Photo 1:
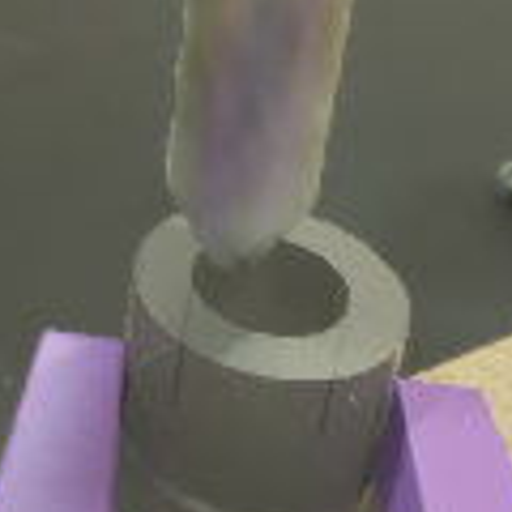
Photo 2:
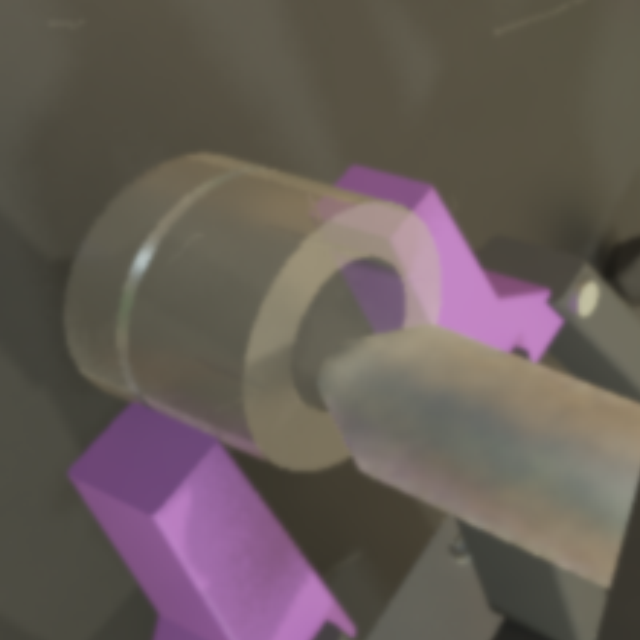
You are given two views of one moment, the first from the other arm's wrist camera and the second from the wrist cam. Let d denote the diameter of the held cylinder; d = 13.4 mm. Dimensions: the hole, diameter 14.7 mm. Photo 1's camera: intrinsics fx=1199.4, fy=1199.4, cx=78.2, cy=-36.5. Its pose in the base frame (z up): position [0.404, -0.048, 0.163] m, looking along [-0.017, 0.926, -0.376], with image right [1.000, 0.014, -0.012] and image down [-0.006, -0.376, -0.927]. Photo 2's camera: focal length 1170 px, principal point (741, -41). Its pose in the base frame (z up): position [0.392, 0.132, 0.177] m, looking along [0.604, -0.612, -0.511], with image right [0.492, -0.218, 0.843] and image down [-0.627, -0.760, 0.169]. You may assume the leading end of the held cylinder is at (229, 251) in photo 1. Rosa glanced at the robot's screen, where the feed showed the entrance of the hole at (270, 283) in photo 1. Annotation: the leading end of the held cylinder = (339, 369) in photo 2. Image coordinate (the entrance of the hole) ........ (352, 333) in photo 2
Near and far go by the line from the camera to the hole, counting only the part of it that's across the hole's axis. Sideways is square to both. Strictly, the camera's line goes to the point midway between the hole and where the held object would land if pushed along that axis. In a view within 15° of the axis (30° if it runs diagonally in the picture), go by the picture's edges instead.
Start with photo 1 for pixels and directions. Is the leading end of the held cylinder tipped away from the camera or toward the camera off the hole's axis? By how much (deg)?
Away, 3.9 degrees
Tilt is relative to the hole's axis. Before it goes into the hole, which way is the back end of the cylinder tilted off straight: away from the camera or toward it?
The back end is tilted 3.9° toward the camera.
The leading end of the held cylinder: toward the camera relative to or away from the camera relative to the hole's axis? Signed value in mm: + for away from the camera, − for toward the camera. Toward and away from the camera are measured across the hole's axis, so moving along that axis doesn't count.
0
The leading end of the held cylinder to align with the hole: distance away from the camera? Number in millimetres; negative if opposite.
0
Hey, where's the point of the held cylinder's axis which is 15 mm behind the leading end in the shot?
(250, 115)
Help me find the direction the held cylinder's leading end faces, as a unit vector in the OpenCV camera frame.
[-0.06, 0.89, 0.45]
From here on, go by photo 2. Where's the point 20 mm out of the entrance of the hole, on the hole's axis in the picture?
(519, 391)
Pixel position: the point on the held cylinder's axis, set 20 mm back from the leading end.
(514, 445)
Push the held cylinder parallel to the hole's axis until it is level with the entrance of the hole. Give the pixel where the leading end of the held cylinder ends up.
(320, 362)
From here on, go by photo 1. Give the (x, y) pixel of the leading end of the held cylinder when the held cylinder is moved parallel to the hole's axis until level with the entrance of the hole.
(226, 272)
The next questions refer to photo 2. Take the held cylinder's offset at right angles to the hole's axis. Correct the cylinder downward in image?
No
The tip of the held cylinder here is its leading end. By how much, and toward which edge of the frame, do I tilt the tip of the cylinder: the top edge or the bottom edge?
2.5° toward the bottom edge
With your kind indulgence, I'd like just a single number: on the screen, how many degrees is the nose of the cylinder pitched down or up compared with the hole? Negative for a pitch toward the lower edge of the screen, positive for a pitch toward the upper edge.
+2.5°
